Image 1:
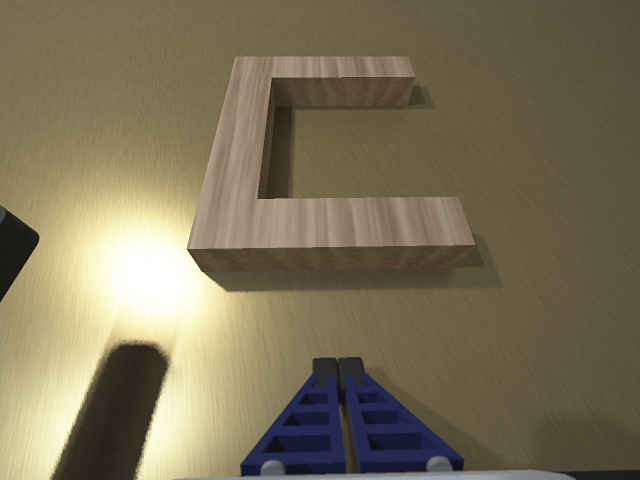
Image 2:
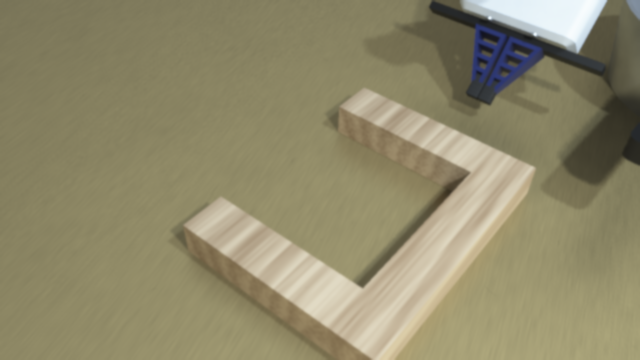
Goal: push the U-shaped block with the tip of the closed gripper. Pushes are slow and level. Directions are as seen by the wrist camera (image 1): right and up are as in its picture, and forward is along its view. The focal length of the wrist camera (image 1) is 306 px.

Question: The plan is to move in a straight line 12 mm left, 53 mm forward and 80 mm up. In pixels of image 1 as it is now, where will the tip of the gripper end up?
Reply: (309, 182)

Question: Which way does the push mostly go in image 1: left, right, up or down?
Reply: up

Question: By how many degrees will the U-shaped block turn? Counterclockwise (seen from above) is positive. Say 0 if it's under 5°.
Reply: 0

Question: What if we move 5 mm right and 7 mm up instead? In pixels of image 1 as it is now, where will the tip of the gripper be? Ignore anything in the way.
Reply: (351, 349)

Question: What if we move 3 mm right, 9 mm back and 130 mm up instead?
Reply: (347, 8)
